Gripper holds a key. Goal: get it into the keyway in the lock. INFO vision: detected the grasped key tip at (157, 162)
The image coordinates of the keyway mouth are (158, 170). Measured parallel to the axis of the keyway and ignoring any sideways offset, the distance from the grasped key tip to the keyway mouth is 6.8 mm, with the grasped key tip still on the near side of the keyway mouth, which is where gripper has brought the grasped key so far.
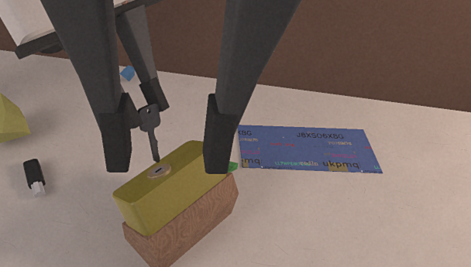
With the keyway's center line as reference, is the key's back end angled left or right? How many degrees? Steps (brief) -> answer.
Tip at (157, 162)
50 mm back along its center line: (147, 107)
If it were straight, that would be at (134, 109)
The difference has a component of 11.7 px right
At about 1.26 px/mm, that's 11.7 / 1.26 = 9.3 mm
Its back end leans asin(9.3 / 50) = 11° that way, so its tip points left
Final answer: right, 11°
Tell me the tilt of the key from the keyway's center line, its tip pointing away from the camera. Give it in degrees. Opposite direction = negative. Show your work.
If it were straight, the key would be seen about 68° from end-on
It's seen about 61° from end-on
Its back end leans 68 - 61 = 7° towards the camera, so its tip points away from the camera
Final answer: 7
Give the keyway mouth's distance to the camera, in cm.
27.4 cm
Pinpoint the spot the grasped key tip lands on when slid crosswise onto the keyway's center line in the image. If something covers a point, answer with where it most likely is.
(155, 163)
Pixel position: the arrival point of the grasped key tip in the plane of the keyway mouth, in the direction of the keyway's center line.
(160, 168)
